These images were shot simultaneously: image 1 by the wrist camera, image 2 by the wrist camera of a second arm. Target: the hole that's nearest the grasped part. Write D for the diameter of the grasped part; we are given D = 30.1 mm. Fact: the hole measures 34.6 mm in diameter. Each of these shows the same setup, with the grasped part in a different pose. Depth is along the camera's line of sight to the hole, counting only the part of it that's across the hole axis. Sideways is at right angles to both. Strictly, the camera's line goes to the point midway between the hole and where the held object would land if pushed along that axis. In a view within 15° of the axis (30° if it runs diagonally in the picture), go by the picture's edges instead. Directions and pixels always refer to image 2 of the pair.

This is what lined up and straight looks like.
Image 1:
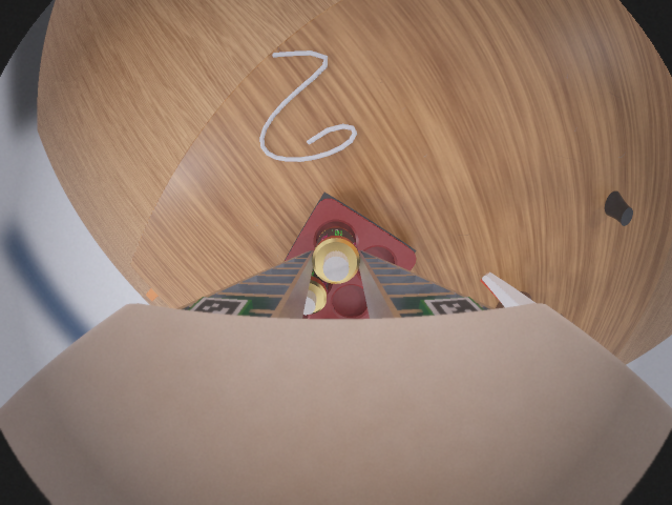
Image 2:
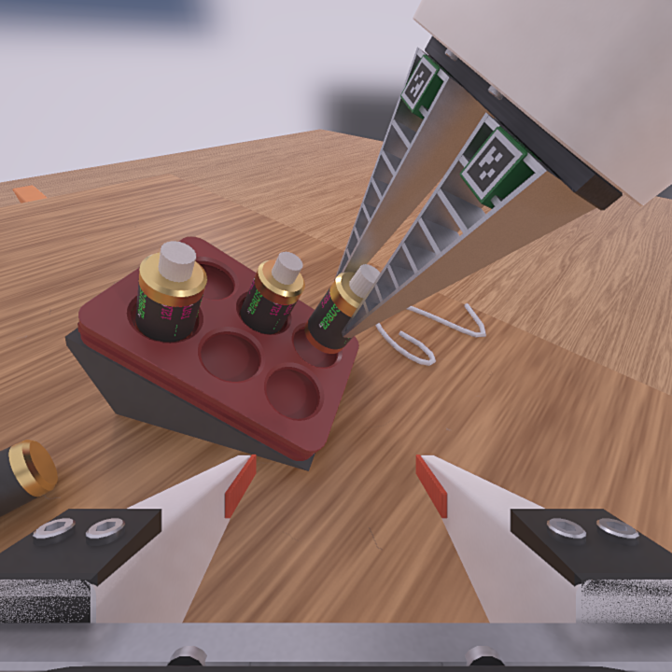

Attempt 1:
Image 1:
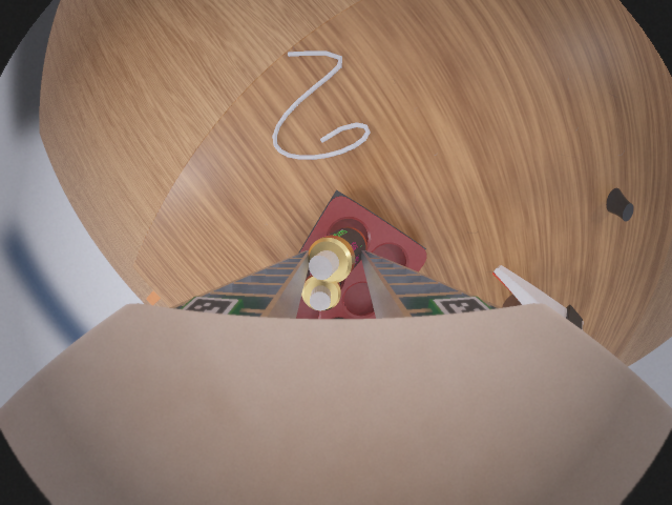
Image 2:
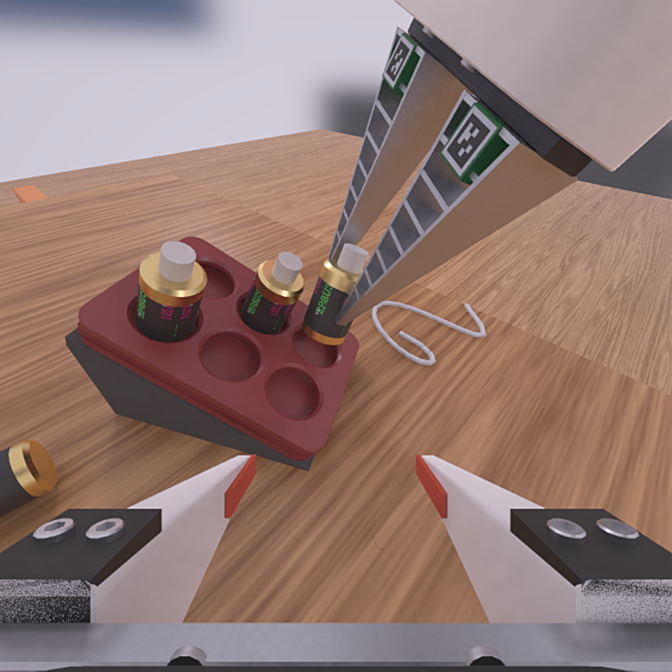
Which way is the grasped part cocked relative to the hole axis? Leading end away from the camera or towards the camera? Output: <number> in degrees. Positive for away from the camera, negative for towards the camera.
-14
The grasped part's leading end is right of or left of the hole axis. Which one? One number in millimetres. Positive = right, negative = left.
-1.9
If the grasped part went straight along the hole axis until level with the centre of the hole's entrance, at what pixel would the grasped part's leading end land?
(314, 344)
